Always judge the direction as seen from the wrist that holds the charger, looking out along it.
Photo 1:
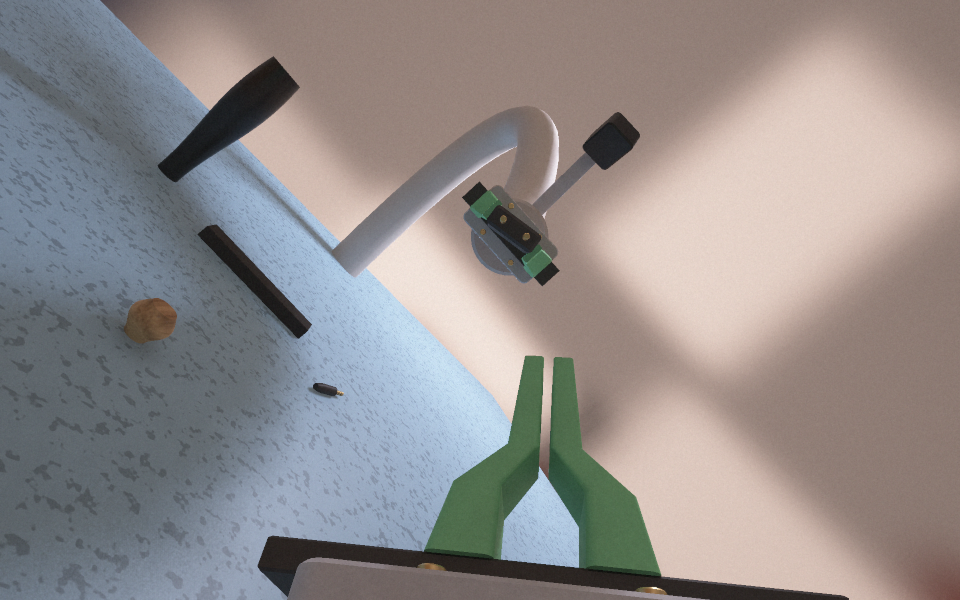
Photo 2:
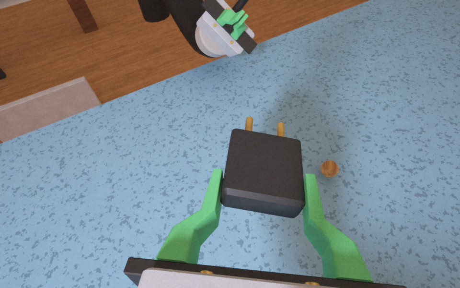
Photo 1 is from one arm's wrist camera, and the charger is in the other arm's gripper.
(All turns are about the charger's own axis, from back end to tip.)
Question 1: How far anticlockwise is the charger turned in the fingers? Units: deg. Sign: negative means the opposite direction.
-11
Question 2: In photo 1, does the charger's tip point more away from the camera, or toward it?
Toward
